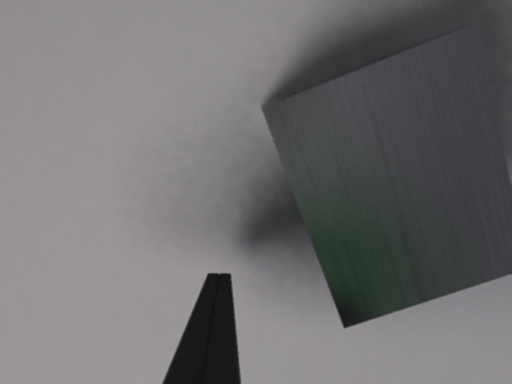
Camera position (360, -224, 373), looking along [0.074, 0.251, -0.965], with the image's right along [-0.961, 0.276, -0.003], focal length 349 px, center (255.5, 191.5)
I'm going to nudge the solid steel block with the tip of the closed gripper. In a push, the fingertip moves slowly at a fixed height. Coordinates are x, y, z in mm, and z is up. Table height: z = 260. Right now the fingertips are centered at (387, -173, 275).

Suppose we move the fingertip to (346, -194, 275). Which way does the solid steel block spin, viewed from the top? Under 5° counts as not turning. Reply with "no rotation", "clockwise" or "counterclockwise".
clockwise
